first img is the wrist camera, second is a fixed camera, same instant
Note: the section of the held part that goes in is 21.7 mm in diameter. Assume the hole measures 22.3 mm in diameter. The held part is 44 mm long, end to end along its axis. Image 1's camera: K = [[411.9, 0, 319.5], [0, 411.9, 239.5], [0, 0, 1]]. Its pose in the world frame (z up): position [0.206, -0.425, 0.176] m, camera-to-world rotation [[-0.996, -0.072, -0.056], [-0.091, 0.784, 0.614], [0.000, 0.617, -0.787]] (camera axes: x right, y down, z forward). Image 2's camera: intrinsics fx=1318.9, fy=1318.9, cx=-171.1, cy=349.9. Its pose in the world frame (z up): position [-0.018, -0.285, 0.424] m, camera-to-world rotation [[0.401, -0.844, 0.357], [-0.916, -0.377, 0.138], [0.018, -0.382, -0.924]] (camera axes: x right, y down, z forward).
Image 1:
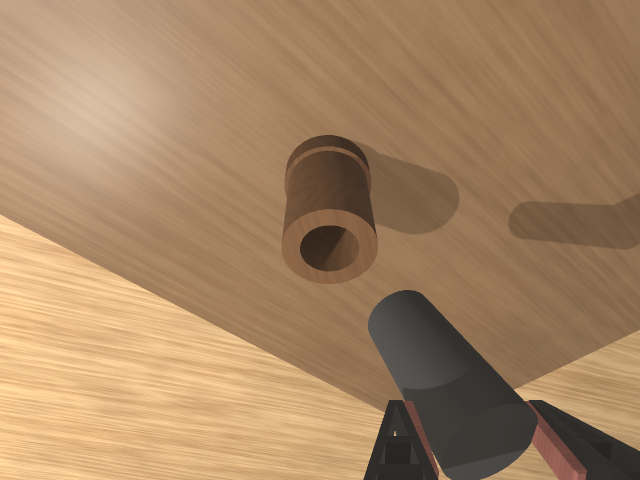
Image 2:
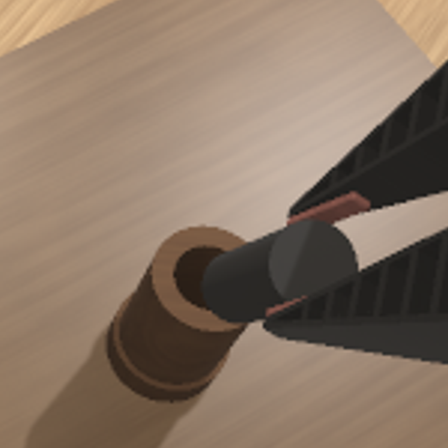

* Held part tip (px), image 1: (399, 318)
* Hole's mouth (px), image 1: (329, 249)
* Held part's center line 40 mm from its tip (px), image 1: (477, 427)
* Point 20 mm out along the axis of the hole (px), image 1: (330, 287)
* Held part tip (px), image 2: (237, 287)
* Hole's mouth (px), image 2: (209, 277)
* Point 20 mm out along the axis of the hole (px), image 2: (228, 248)
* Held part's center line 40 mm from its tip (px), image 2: (305, 268)
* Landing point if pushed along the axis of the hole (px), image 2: (201, 337)
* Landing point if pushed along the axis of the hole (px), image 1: (384, 245)
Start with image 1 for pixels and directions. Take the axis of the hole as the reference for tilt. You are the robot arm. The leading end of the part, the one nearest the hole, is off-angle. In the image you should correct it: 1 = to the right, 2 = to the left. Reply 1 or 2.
1
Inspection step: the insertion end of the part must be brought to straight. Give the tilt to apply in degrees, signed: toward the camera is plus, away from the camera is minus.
9°
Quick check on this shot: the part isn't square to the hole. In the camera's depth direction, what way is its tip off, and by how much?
Away from the camera, 9°
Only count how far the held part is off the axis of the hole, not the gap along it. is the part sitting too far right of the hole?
yes
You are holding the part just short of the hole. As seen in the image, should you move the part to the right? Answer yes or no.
No
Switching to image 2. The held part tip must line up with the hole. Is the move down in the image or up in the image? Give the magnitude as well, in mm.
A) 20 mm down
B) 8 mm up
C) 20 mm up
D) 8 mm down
C
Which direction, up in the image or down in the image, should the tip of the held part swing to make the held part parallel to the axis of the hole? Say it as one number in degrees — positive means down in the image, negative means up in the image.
18
